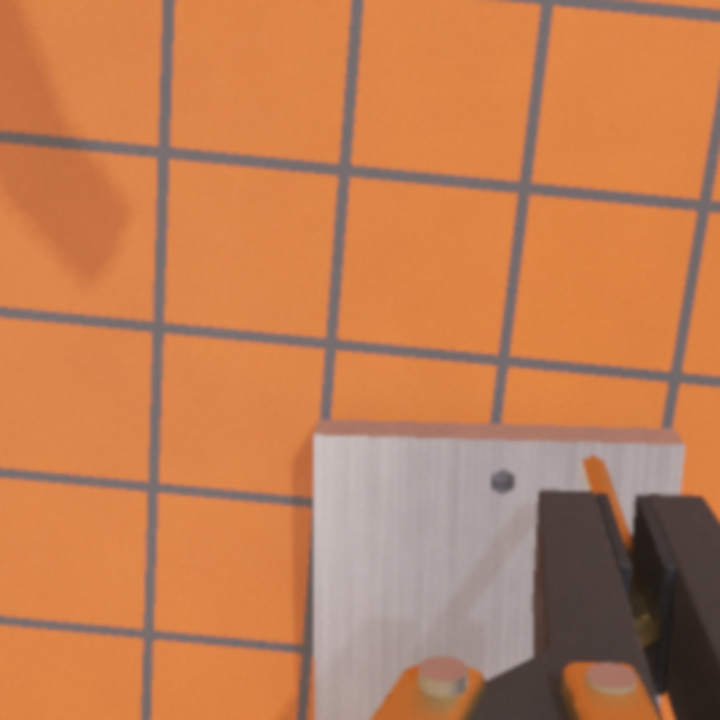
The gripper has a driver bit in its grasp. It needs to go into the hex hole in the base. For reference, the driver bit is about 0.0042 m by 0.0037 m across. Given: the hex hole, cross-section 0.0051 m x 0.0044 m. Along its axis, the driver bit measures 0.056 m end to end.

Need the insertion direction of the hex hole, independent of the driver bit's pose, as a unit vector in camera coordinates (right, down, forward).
[0.02, -0.29, 0.96]
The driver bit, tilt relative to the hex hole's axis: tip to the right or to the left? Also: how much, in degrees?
1 deg right
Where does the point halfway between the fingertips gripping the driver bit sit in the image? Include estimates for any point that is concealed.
[616, 550]
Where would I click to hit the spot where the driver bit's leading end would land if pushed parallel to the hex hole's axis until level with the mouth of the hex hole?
[581, 434]
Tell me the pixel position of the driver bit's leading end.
[592, 466]
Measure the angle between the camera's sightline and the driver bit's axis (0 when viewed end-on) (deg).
21
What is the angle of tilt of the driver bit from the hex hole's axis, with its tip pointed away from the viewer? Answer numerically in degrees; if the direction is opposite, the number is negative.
2
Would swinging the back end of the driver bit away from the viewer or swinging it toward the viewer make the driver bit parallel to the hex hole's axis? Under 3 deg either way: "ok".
ok
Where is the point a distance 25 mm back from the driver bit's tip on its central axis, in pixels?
[611, 525]
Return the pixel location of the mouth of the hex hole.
[502, 481]
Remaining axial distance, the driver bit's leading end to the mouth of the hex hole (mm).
15 mm
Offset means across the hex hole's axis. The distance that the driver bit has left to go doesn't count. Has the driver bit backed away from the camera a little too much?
No
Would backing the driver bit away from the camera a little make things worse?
No
